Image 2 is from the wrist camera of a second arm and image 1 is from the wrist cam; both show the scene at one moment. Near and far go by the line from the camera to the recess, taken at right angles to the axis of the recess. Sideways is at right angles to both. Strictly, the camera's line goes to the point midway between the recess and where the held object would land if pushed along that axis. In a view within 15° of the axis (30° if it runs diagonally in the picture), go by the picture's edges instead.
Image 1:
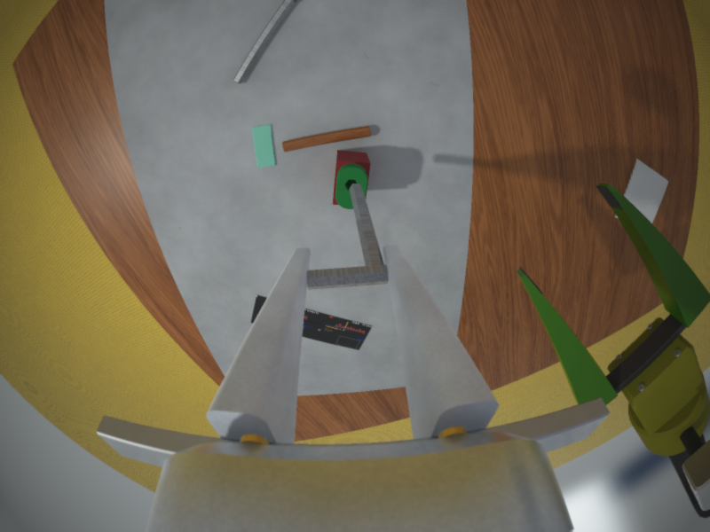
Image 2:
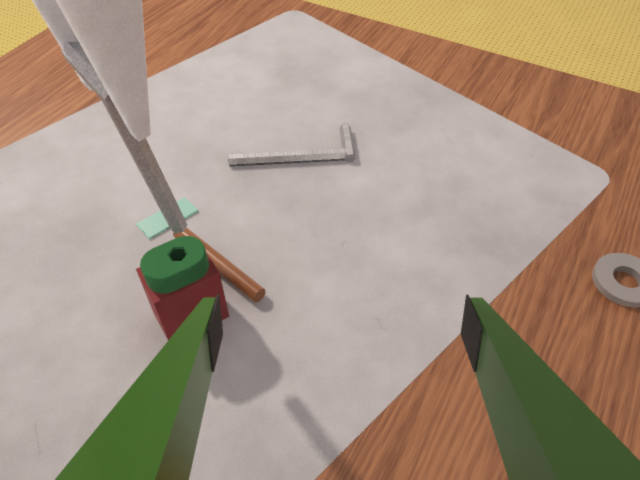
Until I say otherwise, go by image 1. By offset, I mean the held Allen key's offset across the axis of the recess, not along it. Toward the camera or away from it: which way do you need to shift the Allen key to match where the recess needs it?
Away
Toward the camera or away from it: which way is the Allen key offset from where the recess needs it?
Toward
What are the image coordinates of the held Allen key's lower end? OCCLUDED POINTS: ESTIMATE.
(355, 188)
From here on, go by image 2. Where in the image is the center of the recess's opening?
(177, 253)
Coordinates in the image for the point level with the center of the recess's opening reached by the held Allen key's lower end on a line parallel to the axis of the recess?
(186, 252)
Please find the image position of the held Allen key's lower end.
(179, 226)
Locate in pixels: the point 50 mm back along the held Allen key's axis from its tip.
(141, 152)
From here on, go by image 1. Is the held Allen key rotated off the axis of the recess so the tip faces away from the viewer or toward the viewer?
Toward
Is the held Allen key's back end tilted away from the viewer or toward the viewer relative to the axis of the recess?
Away
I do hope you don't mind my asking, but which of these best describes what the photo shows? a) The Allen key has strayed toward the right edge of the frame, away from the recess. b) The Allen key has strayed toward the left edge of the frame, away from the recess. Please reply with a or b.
a
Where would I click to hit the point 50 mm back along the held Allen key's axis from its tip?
(367, 233)
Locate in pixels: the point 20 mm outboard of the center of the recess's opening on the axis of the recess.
(352, 194)
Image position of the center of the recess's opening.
(351, 185)
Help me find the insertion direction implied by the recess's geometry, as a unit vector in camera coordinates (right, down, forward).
[-0.04, -0.53, 0.85]
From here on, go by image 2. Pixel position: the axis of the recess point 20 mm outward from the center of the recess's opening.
(169, 225)
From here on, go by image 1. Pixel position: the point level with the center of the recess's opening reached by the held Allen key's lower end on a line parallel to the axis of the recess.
(354, 180)
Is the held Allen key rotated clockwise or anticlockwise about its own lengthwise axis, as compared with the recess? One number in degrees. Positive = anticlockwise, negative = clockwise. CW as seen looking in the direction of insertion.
7.2
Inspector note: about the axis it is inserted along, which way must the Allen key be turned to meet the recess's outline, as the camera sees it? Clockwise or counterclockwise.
clockwise
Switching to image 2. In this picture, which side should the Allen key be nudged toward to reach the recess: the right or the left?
It should be nudged toward the left.
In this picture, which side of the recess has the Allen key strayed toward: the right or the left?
It has strayed toward the right.
